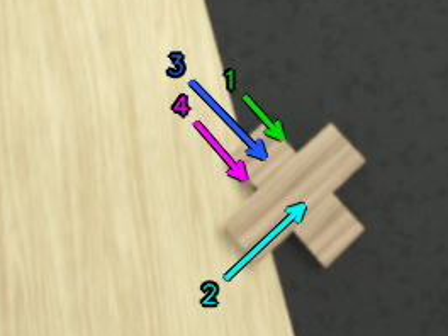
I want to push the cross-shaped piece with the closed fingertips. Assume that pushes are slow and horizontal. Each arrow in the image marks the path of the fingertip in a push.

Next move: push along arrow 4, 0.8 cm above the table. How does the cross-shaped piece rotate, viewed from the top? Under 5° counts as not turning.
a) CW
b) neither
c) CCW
c
